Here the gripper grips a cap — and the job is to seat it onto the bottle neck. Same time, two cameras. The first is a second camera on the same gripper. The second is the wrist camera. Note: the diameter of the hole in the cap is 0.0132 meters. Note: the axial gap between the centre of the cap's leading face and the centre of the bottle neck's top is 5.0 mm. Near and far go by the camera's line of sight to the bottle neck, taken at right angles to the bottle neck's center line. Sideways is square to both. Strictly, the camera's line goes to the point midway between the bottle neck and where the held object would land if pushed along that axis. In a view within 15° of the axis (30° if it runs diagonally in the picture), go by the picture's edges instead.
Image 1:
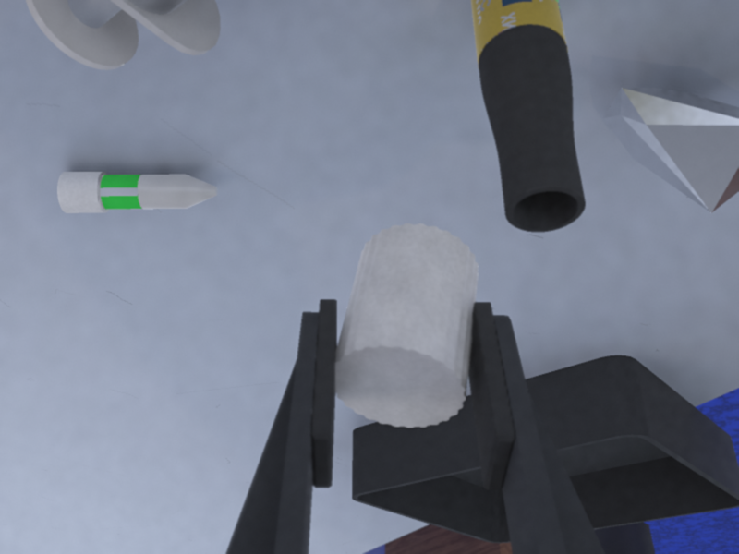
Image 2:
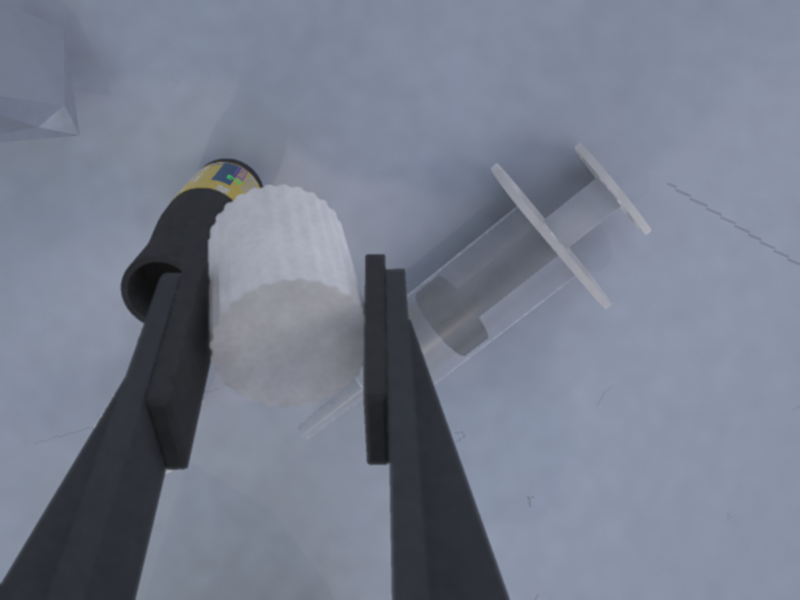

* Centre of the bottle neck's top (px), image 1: (545, 210)
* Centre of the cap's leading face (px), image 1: (418, 267)
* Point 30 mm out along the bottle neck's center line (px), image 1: (573, 397)
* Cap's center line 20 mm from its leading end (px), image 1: (400, 369)
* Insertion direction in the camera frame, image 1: [0.00, -0.86, 0.51]
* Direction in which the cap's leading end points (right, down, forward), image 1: [0.18, -0.72, 0.67]
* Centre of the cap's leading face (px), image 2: (277, 245)
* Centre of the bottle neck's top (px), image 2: (160, 292)
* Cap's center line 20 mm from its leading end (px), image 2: (290, 329)
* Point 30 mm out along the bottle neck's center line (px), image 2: (93, 391)
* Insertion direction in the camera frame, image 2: [-0.01, -0.38, 0.92]
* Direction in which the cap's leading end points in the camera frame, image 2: [-0.19, -0.56, 0.81]
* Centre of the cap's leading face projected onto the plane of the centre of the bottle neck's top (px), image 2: (281, 234)
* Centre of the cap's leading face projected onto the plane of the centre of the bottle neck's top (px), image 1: (417, 241)
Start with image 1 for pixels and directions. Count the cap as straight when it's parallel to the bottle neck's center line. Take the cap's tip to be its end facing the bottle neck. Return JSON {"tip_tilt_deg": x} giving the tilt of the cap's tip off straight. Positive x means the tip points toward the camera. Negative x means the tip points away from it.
{"tip_tilt_deg": -14}
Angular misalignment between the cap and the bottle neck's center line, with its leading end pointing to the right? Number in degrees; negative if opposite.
8
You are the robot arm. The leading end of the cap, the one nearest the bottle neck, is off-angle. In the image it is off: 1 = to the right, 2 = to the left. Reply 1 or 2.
1
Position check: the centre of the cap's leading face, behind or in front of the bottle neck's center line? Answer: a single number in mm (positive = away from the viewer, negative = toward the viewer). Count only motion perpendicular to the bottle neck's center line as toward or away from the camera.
4.8
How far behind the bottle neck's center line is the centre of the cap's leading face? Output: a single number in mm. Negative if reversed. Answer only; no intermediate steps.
4.8
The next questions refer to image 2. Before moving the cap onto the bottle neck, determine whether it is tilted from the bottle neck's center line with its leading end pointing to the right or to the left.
Left
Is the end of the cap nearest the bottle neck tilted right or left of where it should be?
left
